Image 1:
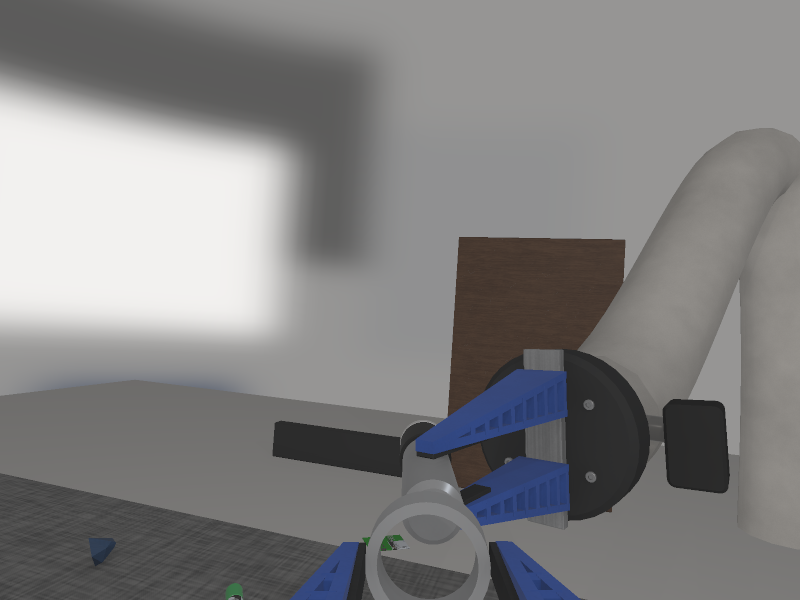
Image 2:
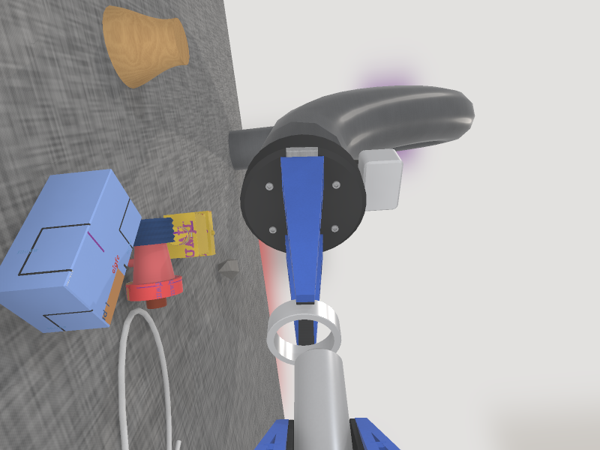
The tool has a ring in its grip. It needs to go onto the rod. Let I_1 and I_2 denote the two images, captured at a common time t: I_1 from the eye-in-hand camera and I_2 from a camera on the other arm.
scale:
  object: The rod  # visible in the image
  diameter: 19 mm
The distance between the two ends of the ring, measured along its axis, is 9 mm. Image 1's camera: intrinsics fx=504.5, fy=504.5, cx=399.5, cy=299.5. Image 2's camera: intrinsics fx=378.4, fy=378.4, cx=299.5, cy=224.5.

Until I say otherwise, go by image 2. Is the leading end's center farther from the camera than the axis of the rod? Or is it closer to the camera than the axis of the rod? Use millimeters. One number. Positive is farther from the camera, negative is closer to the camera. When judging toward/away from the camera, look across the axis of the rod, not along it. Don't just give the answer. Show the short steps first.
Image 2: leading end at (304, 341), rod at (318, 360)
Image 1: leading end at (427, 550), rod at (433, 514)
Let g be the gap along the axis, d the offset away from image 2's camera, and s the offset to the right in image 2
s ≈ -5.6 mm
In image 2 it looks 7.7 mm out along the axis: 0.81 g - 0.59 d - 0.01 s = 7.7
In image 1 it looks -2.8 mm across the axis (right is positive): -0.99 d + 0.15 s = -2.8
Solving: g = 10.9 mm, d = 2.0 mm
Answer: 2.0
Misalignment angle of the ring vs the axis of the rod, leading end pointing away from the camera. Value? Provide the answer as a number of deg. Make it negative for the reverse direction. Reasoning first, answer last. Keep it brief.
Leading end at (304, 341)
10 mm back along its center line: (303, 324)
If it were straight, that would be at (303, 323)
The difference has a component of 0.8 px farther from the camera
At about 1.52 px/mm, that's 0.8 / 1.52 = 0.5 mm
Its rear end leans asin(0.5 / 10) = 3° that way, so its leading end points closer to the camera
Answer: -3
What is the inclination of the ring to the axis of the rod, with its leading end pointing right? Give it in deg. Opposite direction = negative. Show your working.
Leading end at (304, 341)
10 mm back along its center line: (303, 324)
If it were straight, that would be at (303, 323)
The difference has a component of 0.0 px left
At about 2.23 px/mm, that's 0.0 / 2.23 = 0.0 mm
Its rear end leans asin(0.0 / 10) = 0° that way
Answer: 0
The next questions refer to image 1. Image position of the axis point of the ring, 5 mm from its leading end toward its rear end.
(427, 558)
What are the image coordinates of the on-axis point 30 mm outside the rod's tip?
(440, 561)
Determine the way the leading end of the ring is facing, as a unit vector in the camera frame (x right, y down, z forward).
[0.07, 0.05, 1.00]
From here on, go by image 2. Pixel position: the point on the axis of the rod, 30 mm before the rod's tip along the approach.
(315, 304)
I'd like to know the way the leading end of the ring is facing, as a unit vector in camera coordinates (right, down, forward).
[0.01, 0.51, -0.86]
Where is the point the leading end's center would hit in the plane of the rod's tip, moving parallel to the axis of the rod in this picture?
(304, 363)
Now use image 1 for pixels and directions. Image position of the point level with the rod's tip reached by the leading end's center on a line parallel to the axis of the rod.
(426, 533)
